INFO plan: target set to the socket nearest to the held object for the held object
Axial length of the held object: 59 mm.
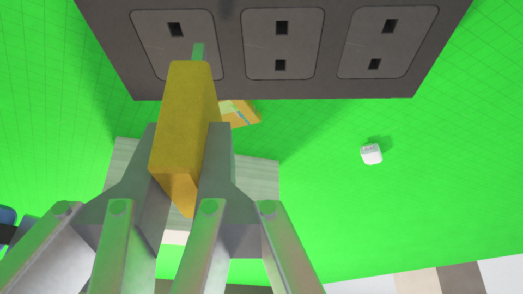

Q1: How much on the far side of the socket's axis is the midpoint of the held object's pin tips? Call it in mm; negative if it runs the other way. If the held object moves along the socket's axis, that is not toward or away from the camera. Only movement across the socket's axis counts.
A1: -6
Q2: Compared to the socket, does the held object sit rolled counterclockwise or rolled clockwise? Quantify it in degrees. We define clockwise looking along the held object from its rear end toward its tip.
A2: 0.0°
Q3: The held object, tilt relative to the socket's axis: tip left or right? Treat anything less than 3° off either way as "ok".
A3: ok
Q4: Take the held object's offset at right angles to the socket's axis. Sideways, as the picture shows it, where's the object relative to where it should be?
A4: Too far right
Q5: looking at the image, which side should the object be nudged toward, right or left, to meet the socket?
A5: left
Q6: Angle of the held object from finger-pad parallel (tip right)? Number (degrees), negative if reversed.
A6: 1.0
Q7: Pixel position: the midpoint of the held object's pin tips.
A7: (205, 67)
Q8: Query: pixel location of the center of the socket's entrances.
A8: (181, 49)
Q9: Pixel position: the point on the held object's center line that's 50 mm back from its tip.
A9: (190, 175)
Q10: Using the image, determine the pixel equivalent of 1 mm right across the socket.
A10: 2.3
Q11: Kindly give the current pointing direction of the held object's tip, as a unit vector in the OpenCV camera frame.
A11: [0.02, -0.87, 0.49]
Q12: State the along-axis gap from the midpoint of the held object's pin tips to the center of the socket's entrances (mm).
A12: 14 mm
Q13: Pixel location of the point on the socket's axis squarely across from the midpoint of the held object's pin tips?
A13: (177, 72)
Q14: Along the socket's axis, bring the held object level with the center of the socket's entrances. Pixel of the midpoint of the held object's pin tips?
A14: (208, 44)
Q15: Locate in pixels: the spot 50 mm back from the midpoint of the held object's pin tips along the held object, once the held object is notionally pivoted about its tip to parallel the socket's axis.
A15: (192, 175)
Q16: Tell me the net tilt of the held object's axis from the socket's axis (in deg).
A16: 1.0°
